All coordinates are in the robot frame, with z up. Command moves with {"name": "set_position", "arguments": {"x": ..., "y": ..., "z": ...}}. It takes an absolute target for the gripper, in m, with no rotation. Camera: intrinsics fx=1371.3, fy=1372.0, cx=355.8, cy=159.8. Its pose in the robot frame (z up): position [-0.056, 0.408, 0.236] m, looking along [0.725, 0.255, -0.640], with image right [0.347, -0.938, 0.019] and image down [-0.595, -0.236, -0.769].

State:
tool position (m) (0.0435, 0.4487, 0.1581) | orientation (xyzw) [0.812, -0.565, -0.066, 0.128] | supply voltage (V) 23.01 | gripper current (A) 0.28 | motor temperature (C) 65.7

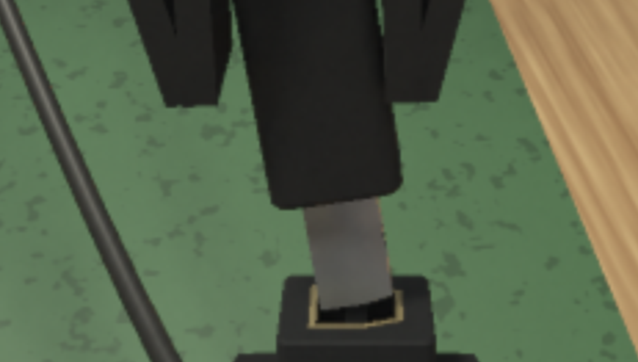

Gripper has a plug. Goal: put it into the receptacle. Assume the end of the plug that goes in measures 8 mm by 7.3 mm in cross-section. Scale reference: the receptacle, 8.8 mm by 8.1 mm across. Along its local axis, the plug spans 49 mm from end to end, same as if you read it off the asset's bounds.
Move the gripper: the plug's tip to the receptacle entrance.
{"name": "set_position", "arguments": {"x": 0.0413, "y": 0.4480, "z": 0.1582}}
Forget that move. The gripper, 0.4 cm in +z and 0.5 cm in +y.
{"name": "set_position", "arguments": {"x": 0.0435, "y": 0.4537, "z": 0.1621}}
